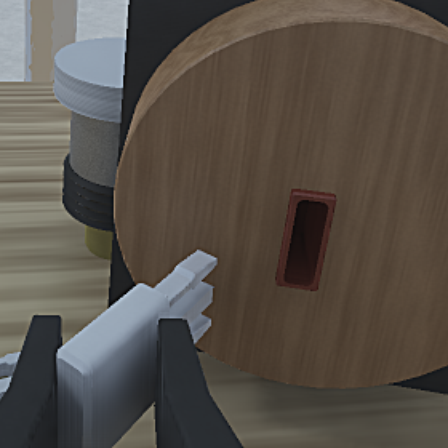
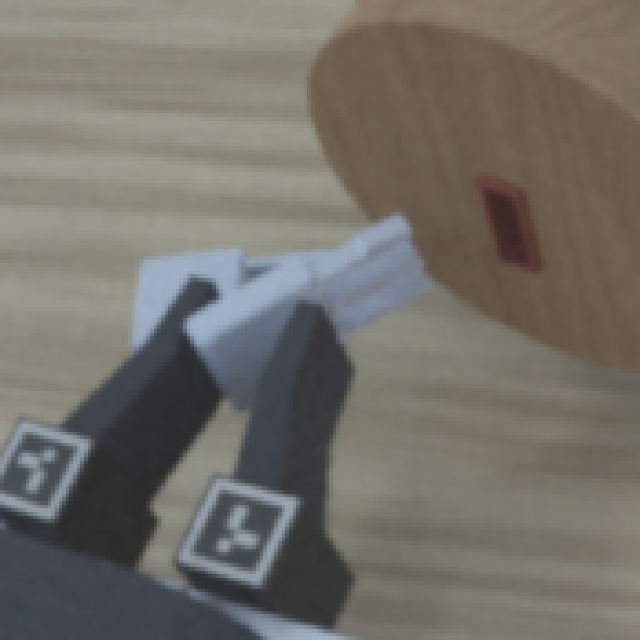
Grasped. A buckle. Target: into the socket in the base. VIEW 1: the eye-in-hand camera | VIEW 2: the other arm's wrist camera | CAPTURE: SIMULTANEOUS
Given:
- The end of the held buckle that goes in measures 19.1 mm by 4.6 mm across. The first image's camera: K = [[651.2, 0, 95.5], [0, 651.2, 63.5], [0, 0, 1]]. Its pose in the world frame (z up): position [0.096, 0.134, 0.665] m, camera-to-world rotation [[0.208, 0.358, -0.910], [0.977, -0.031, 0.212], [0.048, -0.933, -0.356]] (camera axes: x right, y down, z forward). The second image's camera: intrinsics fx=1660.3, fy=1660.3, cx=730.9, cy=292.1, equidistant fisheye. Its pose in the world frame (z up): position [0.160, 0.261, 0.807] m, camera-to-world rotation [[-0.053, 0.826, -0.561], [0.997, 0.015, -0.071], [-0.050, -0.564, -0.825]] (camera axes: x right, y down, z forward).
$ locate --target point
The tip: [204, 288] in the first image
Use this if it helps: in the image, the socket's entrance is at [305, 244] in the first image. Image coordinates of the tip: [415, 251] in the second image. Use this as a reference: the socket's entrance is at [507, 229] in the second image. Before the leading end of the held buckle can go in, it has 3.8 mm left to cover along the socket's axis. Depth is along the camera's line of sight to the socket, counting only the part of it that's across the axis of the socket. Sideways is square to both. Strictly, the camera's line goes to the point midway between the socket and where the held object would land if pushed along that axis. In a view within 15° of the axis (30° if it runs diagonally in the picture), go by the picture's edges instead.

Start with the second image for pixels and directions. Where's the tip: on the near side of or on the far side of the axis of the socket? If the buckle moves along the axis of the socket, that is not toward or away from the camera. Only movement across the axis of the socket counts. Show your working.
The second image: tip at [415, 251], socket at [507, 229]
The first image: tip at [204, 288], socket at [305, 244]
Let g be the gap along the axis, d the offset away from the second image's camera, and s the offset to the right in the second image
s ≈ -11.2 mm
In the second image it looks 12.3 mm out along the axis: 0.89 g + 0.46 d + 0.01 s = 12.3
In the first image it looks -22.0 mm across the axis (right is positive): -0.73 d + 0.68 s = -22.0
Solving: g = 3.8 mm, d = 19.7 mm
Answer: far side
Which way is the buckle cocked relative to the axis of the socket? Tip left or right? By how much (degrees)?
right, 26°
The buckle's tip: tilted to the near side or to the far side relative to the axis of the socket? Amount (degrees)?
near side, 15°
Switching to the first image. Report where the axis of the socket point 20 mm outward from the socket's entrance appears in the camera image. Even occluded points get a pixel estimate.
[318, 311]
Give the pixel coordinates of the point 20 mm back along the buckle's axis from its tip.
[149, 340]
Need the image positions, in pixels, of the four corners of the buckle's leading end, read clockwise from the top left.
[197, 249], [217, 258], [210, 326], [192, 316]
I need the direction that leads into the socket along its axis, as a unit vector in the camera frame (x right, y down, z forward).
[0.18, -0.34, 0.92]
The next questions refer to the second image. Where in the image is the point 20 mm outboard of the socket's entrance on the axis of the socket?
[447, 320]
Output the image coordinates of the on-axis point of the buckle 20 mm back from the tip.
[318, 307]
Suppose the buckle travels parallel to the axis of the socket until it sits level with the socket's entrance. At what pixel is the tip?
[426, 235]
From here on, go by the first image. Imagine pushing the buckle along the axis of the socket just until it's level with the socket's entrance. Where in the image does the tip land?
[204, 276]
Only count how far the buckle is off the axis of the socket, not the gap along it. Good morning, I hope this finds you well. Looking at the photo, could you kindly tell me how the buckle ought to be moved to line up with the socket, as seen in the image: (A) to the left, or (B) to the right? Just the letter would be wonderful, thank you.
B
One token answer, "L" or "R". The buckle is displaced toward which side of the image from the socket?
L
